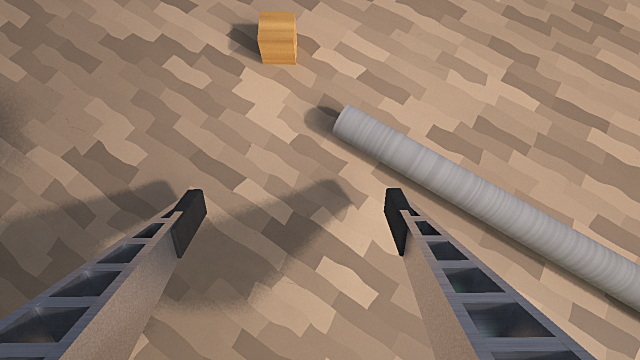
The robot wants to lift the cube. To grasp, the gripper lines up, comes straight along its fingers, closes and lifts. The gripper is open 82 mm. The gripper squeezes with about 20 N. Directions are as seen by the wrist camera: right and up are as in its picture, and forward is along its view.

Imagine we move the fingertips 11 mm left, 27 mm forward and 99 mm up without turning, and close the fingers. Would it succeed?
No

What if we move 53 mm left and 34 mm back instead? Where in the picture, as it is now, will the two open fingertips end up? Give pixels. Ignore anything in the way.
(13, 208) and (251, 206)

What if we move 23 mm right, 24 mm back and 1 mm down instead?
(242, 207) and (458, 205)
